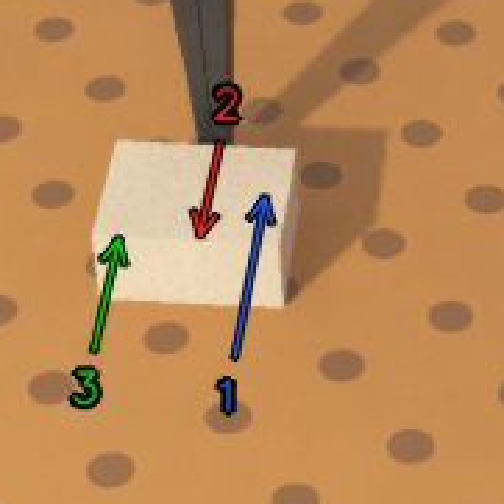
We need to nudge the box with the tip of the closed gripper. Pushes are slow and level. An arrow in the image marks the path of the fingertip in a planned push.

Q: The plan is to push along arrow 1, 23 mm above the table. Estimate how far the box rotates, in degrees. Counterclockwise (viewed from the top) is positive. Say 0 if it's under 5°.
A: 39

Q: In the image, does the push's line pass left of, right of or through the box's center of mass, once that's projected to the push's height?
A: Right of it

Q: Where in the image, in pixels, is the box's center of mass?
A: (198, 223)

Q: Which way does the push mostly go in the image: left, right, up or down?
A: up
